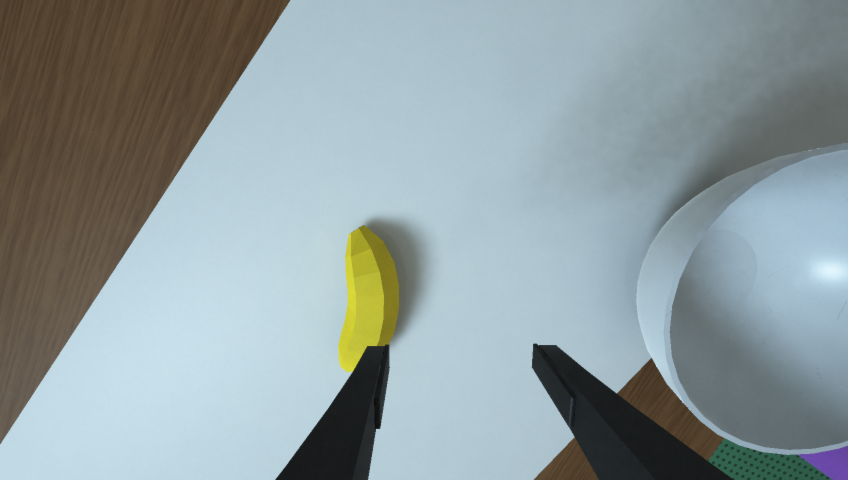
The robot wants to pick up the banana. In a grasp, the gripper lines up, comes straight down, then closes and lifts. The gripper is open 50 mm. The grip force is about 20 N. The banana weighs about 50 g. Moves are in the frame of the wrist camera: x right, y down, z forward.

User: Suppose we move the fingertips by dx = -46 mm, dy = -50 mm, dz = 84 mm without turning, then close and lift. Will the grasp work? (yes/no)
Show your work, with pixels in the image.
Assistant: Open fingertips: (328, 224) and (410, 224)
Their height above the table: 15 mm
Way in: clear.
Between the pads: nothing. They close 3 mm to the side of it.
Answer: no

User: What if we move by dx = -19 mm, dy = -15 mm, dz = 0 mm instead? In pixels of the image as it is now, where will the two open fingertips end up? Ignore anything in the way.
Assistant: (334, 311) and (477, 311)

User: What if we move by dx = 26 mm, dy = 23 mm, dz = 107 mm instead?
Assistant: (445, 333) and (518, 332)

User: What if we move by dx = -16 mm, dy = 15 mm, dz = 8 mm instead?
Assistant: (350, 388) and (483, 387)

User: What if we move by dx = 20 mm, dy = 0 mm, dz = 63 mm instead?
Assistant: (438, 314) and (529, 313)

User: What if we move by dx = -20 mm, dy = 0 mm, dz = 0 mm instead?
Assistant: (332, 356) and (475, 355)

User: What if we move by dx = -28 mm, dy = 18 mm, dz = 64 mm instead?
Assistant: (349, 347) and (441, 347)

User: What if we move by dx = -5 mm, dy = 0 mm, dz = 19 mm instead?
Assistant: (383, 339) and (505, 339)
